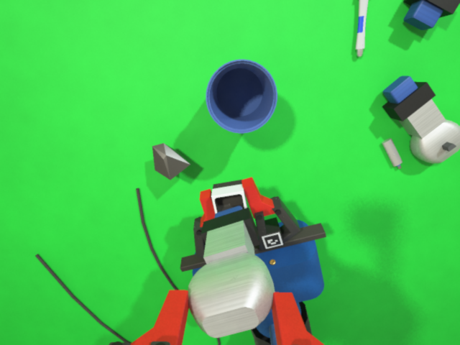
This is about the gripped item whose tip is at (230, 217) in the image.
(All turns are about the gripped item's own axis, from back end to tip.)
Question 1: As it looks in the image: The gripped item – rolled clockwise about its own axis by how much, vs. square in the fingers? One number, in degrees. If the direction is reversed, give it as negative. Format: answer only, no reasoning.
-21
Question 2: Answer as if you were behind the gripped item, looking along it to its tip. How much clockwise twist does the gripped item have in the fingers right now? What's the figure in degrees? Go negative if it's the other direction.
-21
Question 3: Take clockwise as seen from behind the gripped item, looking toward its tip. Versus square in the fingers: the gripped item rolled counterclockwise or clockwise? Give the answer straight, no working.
counterclockwise
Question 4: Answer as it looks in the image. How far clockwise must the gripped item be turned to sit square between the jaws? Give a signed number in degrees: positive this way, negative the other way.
+21
